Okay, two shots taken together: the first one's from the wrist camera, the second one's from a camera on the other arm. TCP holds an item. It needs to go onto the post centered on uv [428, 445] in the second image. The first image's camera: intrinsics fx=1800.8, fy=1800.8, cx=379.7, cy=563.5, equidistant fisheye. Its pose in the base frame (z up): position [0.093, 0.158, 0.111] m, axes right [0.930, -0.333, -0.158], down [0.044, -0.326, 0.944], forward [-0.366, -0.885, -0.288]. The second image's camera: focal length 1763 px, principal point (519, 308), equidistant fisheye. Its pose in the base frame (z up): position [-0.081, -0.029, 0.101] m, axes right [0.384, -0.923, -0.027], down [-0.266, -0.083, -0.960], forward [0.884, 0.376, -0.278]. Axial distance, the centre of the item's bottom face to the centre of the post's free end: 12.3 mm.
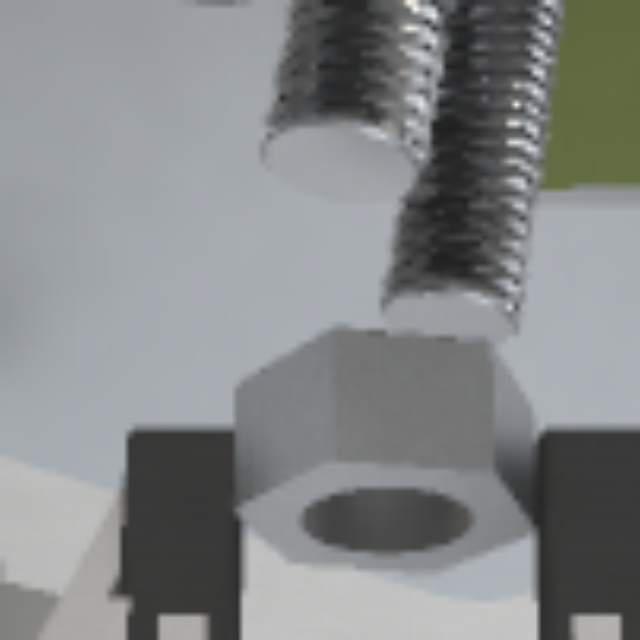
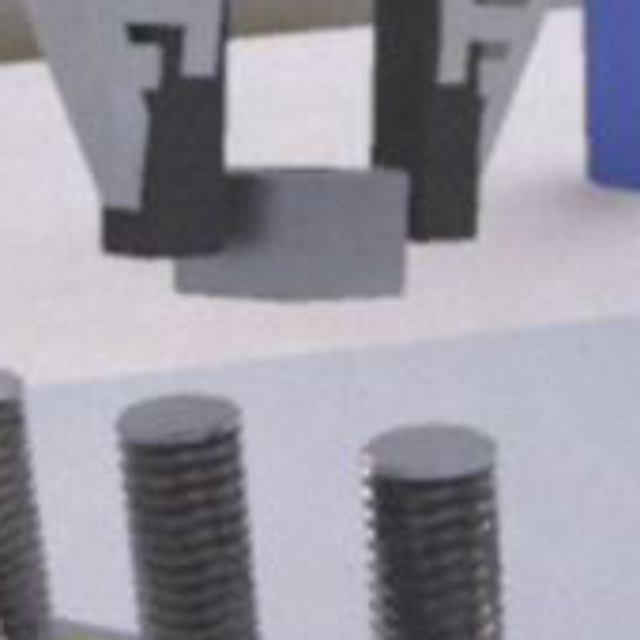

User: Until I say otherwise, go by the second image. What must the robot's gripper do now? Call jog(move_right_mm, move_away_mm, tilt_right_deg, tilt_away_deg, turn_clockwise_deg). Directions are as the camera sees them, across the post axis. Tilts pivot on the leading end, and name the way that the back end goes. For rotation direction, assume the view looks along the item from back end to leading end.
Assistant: jog(11.0, -7.6, -4, -9, 0)
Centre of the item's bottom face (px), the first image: (386, 392)
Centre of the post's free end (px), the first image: (448, 322)
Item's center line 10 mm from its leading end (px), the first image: (386, 519)
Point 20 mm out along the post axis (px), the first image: (410, 552)
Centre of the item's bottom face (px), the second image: (289, 288)
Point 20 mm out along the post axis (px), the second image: (418, 213)
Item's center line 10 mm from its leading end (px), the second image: (291, 172)
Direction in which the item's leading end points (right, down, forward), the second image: [-0.03, 0.99, 0.12]
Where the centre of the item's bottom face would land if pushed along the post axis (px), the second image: (298, 423)
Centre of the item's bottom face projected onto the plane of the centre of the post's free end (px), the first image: (412, 245)

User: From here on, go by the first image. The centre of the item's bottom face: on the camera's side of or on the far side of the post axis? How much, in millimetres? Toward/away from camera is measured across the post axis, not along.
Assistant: 13 mm to the camera's side
